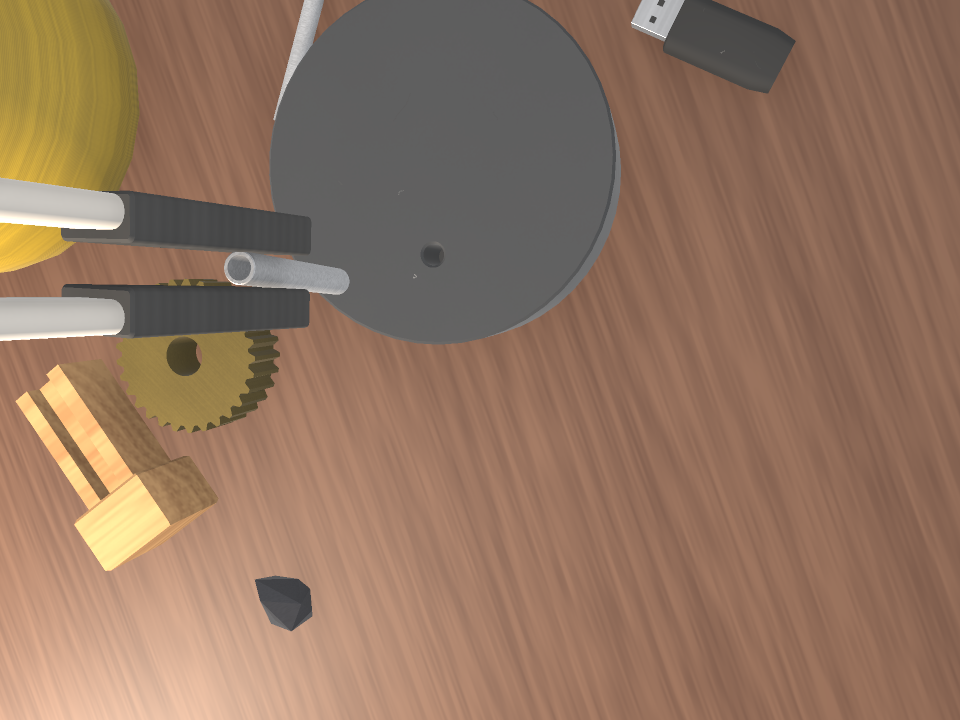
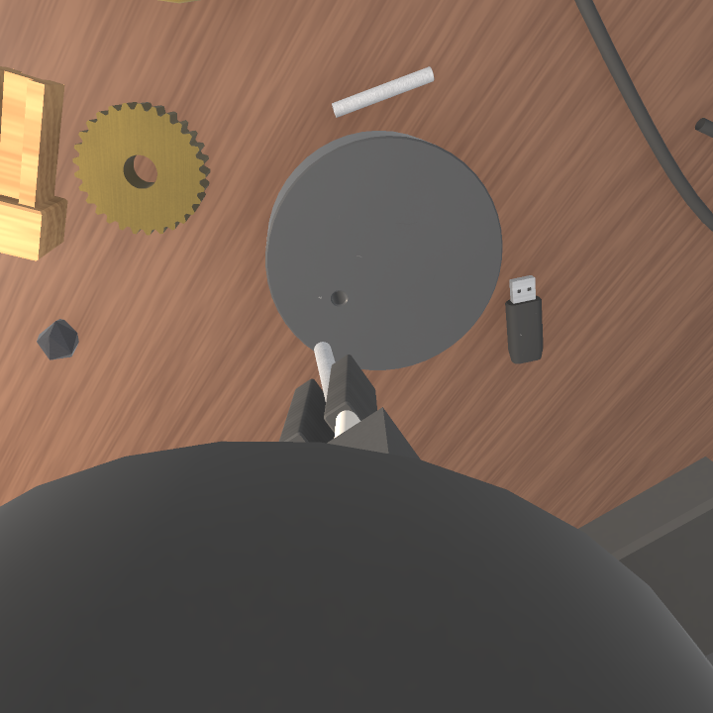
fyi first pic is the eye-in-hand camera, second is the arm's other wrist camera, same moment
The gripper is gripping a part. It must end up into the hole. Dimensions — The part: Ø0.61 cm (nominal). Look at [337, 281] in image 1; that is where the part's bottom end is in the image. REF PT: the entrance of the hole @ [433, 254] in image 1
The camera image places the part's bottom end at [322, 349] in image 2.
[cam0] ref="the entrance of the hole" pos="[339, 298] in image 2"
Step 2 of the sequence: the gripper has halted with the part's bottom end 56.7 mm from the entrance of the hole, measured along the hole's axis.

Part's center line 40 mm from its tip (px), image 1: [253, 269]
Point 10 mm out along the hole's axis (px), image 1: [423, 253]
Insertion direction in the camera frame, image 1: [0.22, -0.09, 0.97]
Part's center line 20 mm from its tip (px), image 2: [328, 373]
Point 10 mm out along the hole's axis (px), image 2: [341, 306]
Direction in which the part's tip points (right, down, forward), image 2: [-0.15, -0.40, 0.91]
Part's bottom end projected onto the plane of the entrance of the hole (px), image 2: [314, 297]
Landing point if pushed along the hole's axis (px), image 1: [410, 282]
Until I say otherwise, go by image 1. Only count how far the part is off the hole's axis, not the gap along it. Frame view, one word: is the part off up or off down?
down
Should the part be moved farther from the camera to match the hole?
No
